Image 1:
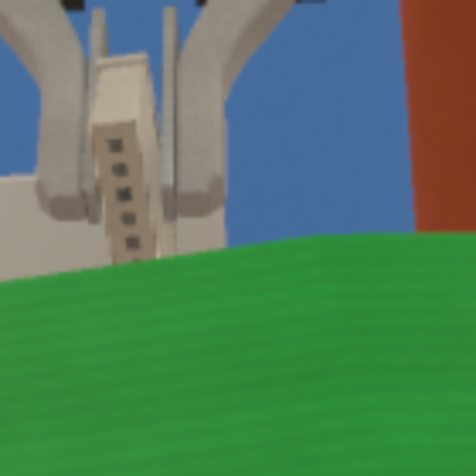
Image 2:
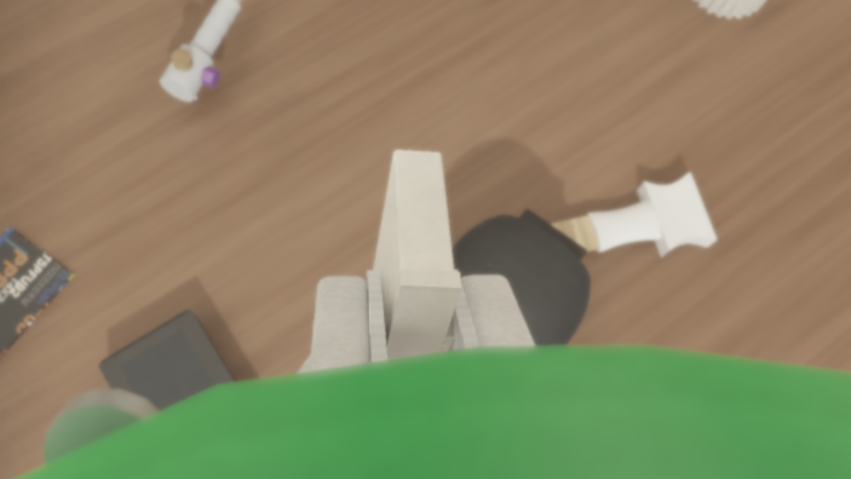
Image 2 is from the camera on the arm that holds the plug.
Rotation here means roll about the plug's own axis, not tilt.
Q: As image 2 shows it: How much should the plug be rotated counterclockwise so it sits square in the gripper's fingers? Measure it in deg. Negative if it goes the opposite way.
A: 5
